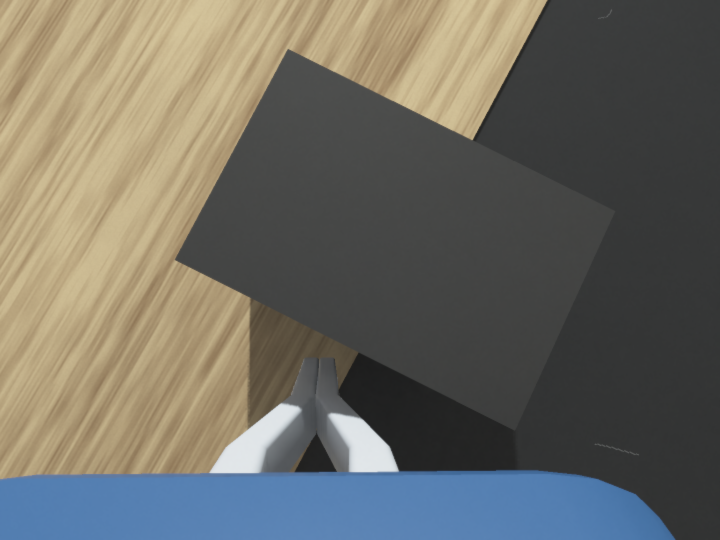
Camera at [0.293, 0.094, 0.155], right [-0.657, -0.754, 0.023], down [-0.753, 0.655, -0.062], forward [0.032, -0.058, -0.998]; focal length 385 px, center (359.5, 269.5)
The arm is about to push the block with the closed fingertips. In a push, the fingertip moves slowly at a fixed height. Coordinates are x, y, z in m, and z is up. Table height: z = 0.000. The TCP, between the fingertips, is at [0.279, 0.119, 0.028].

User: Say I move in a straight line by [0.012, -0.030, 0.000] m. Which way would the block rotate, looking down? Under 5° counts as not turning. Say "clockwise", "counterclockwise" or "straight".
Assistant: straight

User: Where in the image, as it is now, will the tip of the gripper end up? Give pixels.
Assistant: [365, 289]

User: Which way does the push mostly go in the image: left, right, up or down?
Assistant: up

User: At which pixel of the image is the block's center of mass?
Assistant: [385, 251]
